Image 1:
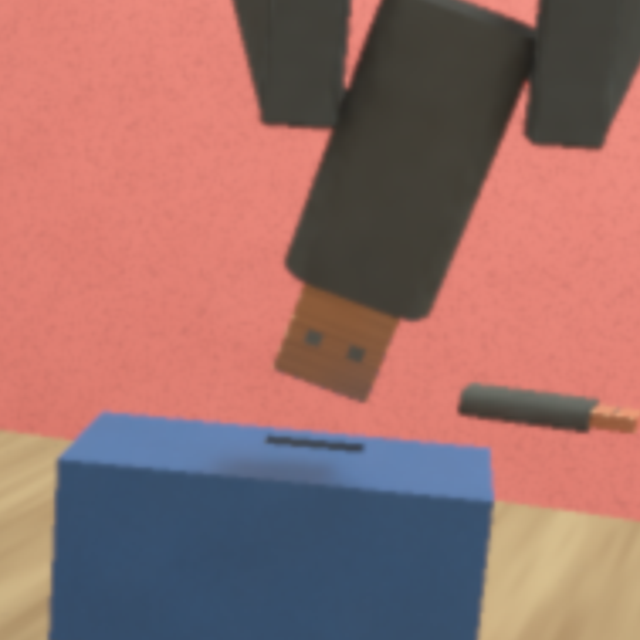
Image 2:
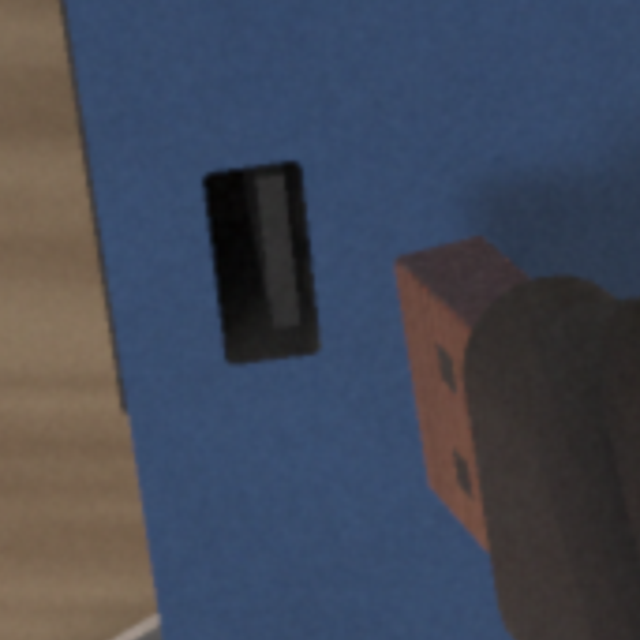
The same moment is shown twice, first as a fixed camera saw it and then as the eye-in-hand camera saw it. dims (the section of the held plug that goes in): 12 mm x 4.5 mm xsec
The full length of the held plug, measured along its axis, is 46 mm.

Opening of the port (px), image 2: [262, 265]
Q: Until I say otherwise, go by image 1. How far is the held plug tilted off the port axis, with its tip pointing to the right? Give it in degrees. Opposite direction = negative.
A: -15
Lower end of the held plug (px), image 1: [320, 380]
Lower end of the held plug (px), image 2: [454, 361]
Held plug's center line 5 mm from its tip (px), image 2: [496, 403]
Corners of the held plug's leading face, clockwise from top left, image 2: [391, 255], [482, 232], [516, 464], [427, 488]
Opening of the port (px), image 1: [314, 444]
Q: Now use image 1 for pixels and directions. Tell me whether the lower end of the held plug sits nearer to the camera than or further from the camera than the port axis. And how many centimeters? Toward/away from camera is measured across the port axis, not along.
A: Nearer, 0.8 cm
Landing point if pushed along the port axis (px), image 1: [313, 457]
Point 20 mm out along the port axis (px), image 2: [323, 548]
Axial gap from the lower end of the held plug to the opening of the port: 0.9 cm
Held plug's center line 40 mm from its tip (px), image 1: [444, 63]
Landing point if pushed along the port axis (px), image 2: [418, 236]
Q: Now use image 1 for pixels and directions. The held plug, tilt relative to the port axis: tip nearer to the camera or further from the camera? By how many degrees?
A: Further, 14°
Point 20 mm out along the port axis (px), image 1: [328, 284]
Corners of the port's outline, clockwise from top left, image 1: [267, 435], [365, 444], [363, 452], [263, 443]
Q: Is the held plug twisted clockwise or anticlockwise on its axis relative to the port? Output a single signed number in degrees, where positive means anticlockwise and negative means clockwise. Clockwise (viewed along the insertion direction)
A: 0
